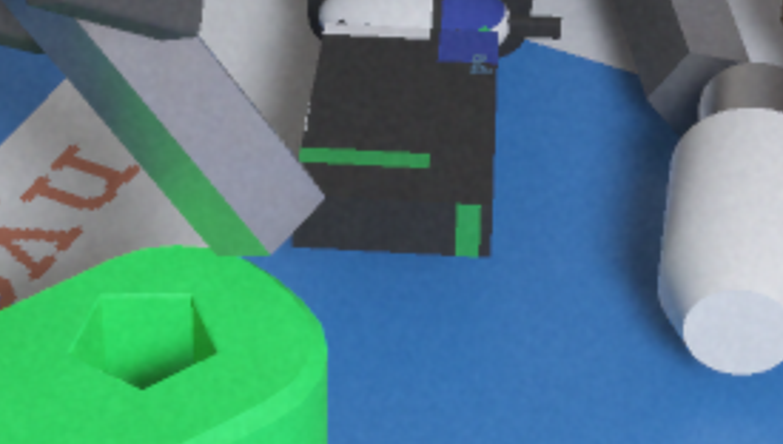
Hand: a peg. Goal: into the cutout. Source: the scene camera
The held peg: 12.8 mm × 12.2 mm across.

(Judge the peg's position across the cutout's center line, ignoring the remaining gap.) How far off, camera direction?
13.4 mm too far from the camera.
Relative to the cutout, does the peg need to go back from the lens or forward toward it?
Forward toward the lens, 13.4 mm.
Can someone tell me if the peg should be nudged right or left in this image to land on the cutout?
It should be nudged left.
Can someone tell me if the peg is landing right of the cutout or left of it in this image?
It's landing right of it.
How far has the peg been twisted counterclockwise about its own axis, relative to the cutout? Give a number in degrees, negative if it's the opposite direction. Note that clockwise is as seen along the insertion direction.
2
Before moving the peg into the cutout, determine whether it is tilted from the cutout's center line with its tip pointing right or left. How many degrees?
Right, 33°
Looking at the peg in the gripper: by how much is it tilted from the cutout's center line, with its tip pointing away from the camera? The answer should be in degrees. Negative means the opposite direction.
-5
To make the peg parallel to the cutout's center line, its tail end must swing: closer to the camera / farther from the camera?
Closer
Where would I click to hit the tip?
(270, 215)
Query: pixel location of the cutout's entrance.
(144, 336)
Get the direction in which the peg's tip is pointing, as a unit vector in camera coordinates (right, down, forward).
[0.54, 0.64, 0.55]
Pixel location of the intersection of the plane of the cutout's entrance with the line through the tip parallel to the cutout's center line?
(271, 242)
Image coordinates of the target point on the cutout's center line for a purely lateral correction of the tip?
(142, 309)
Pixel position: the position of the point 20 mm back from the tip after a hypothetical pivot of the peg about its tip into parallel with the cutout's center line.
(267, 50)
